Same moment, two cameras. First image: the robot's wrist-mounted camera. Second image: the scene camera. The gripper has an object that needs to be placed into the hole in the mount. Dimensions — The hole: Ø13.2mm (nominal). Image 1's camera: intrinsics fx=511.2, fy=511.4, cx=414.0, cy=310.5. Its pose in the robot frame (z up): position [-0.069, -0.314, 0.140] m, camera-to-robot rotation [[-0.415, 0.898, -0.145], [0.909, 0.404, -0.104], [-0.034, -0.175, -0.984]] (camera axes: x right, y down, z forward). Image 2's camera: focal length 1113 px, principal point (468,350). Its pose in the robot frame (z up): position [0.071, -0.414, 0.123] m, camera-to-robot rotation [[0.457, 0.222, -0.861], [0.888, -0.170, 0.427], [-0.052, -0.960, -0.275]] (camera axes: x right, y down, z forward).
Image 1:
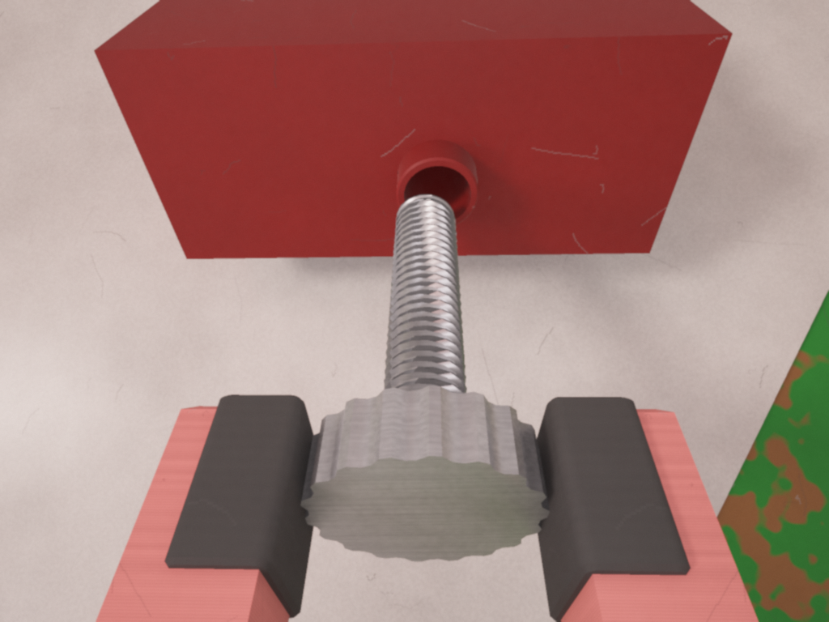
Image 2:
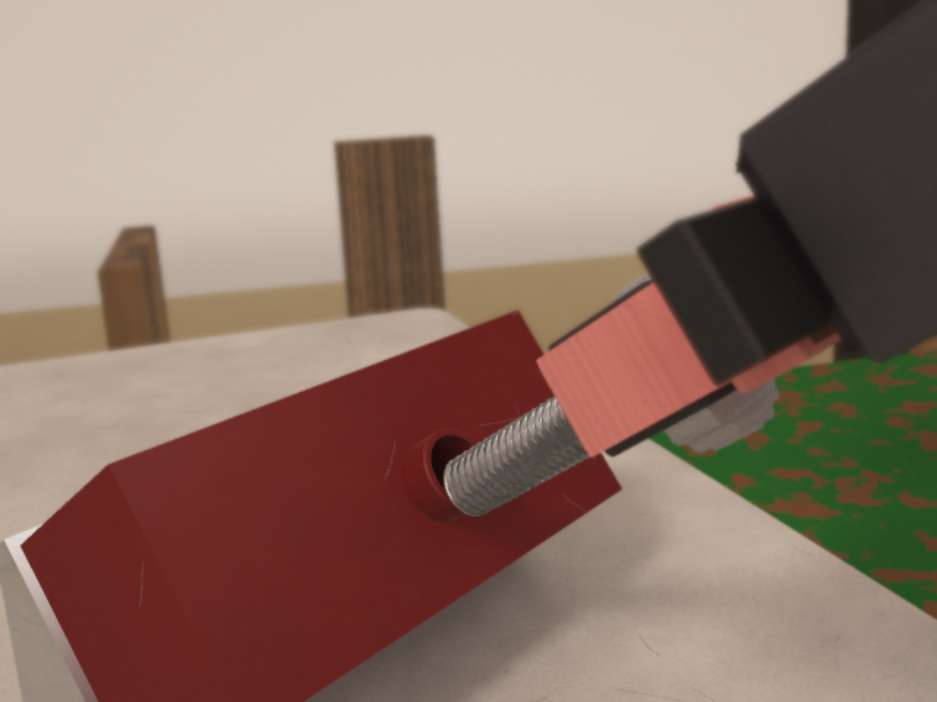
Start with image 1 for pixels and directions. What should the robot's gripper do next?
Move the object 2.4 mm right and 4.1 mm closer to the camera. Then slide it straight in.
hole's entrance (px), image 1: (437,196)
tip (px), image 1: (425,218)
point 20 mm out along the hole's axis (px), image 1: (439,261)
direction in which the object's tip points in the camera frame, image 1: [0.02, -0.71, 0.70]
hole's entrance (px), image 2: (459,467)
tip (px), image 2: (467,487)
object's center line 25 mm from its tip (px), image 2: (557,434)
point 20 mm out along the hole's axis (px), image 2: (528,425)
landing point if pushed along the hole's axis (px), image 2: (461,490)
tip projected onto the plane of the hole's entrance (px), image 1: (425,213)
